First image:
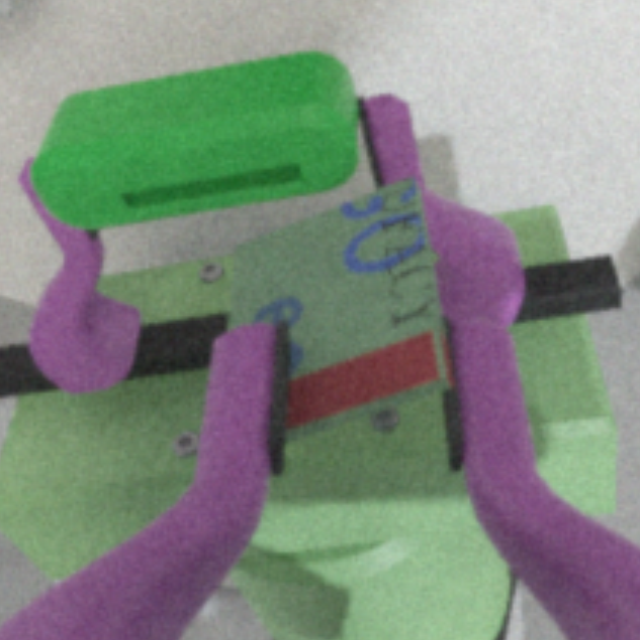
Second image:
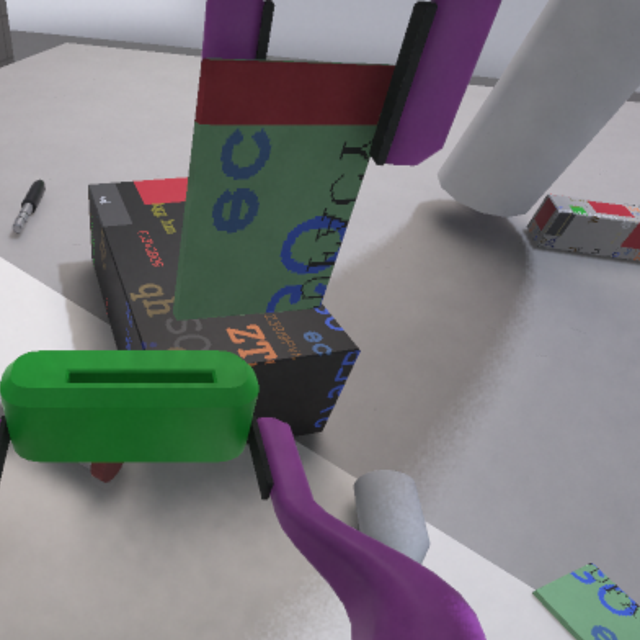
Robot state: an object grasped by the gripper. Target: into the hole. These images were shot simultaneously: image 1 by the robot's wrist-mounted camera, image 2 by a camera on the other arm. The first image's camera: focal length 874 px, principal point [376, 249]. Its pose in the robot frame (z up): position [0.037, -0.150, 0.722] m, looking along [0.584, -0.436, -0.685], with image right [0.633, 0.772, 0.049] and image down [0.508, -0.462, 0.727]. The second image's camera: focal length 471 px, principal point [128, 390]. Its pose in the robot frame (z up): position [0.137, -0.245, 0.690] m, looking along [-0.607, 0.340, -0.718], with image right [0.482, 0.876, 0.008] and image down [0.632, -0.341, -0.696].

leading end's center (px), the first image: [326, 216]
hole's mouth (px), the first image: [210, 189]
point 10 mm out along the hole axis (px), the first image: [202, 238]
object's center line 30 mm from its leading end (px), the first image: [331, 405]
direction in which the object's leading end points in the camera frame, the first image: [-0.06, -0.63, 0.77]
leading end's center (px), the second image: [247, 311]
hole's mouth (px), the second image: [140, 375]
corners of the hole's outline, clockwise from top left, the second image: [68, 370], [212, 370], [214, 380], [67, 380]
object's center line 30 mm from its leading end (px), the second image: [299, 82]
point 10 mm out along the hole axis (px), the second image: [141, 325]
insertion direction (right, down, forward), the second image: [0.00, 0.75, 0.66]
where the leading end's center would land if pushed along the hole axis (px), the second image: [236, 370]
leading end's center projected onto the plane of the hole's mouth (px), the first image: [327, 160]

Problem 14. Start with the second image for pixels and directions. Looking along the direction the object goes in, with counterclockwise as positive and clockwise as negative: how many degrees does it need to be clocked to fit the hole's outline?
-13°

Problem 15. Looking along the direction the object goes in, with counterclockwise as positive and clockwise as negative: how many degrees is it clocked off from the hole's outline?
13°

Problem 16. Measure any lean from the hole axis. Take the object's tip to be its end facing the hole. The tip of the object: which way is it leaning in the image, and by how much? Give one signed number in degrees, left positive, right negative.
2°

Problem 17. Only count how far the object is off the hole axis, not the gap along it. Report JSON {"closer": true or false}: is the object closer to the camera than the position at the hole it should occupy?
{"closer": false}

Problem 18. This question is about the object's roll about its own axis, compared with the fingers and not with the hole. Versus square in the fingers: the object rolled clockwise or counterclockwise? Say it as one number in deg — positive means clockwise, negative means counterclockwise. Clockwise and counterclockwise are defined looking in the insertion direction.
-24

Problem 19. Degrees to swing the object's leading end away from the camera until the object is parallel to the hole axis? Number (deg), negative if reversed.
3
